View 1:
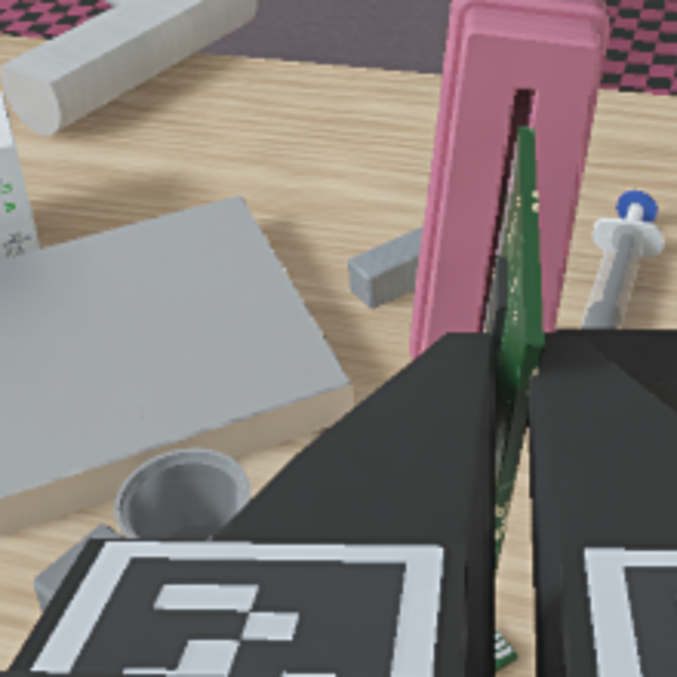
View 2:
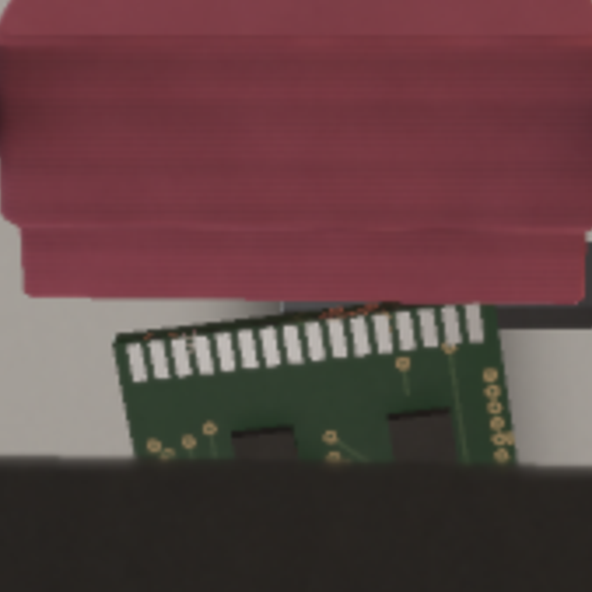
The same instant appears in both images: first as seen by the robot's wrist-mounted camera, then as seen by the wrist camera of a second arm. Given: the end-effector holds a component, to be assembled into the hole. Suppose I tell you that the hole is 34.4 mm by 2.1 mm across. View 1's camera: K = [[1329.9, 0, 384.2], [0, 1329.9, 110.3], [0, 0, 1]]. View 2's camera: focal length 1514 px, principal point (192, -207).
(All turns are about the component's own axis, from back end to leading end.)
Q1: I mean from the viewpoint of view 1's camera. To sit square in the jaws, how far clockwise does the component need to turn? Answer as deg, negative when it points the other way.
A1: -9
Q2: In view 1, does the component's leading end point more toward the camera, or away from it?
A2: Away
